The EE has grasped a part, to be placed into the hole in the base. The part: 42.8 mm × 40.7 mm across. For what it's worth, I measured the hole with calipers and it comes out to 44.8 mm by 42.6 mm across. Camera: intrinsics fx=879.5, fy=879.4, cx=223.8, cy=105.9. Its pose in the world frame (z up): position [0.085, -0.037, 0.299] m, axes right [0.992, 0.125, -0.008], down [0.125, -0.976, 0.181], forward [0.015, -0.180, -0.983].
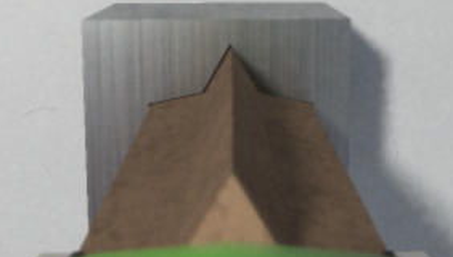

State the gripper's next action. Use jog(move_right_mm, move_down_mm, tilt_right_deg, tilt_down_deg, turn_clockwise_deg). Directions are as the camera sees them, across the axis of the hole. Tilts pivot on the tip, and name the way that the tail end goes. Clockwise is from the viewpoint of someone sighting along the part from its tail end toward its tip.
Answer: jog(-0.3, 0.3, 0, 0, 0)

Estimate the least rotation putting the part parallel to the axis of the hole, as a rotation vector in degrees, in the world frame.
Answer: [0, 0, 0]

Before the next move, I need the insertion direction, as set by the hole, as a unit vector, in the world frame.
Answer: [0.00, 0.00, -1.00]

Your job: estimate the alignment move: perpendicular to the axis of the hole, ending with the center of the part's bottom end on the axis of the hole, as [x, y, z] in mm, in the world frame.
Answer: [-0.3, -0.3, 0.0]

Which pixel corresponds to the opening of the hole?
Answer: (230, 130)

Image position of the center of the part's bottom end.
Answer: (231, 129)

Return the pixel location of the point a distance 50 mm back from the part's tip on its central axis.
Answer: (232, 177)

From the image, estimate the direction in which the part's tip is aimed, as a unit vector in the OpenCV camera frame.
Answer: [0.01, -0.18, 0.98]

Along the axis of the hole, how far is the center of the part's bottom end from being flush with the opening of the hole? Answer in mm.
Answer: Hard to tell when looking along the axis: about 0 to 16 mm. A side view would help.

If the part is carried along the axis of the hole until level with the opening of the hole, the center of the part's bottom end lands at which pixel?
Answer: (231, 129)
